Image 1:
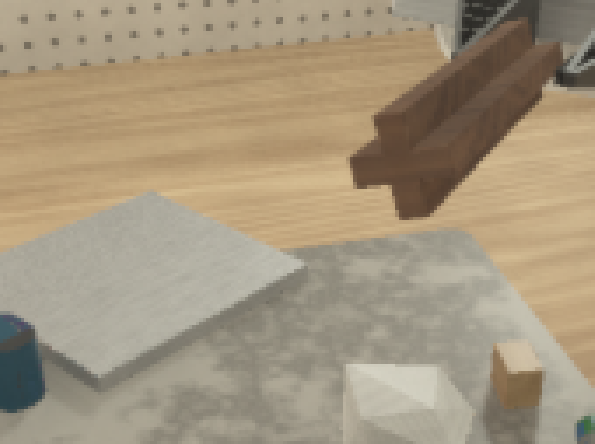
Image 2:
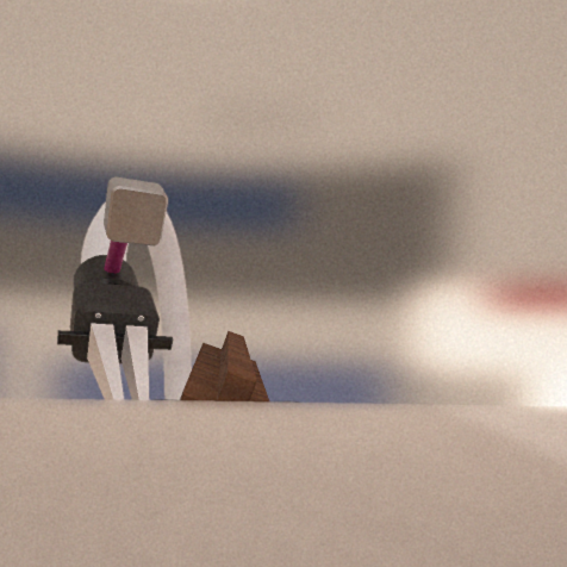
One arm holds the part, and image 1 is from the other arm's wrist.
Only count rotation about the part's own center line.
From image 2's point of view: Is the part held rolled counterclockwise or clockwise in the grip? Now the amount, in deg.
Clockwise, 19°

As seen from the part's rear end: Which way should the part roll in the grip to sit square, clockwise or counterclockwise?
Counterclockwise

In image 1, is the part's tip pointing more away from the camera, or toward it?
Toward

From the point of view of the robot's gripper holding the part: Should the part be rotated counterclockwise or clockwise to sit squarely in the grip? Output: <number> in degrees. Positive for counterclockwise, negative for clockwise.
19

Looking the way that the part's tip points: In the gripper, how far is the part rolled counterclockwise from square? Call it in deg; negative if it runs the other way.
-19
